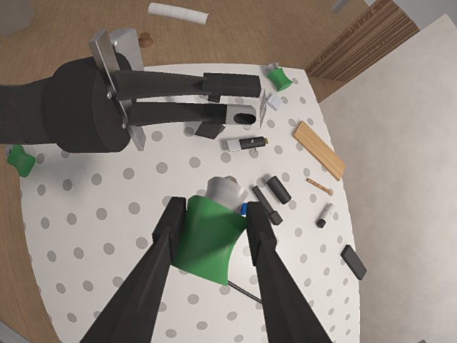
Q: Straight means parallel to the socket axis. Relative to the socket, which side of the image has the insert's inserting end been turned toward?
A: Right
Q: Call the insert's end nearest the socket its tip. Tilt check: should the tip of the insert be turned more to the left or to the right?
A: left
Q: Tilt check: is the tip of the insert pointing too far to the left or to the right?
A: right
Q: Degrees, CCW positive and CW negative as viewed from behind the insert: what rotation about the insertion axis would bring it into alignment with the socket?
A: 22.5°
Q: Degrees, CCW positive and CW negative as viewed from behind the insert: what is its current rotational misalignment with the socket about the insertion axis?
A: -22.5°
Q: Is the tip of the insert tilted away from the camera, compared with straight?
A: Yes
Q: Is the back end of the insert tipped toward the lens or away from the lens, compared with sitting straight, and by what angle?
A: Toward the lens, 2.2°
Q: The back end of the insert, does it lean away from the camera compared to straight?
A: No
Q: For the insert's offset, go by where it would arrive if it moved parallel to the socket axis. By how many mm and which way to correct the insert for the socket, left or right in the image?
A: 6 mm right
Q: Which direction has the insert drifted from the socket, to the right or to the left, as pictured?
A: It has drifted to the left.
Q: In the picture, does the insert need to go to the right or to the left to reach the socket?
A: It needs to go to the right.
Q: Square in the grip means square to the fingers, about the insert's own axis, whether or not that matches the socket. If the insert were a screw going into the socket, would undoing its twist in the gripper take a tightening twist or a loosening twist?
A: It would take a loosening twist of 22.9 degrees.
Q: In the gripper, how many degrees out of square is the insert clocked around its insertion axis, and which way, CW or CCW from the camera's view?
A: 22.9° CW
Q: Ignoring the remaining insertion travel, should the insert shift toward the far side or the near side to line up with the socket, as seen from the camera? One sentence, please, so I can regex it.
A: It should shift toward the near side.
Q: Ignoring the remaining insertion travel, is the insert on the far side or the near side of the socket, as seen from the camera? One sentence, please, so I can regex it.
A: It is on the far side.
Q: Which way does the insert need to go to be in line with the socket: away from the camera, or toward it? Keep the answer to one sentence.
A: It needs to go toward the camera.
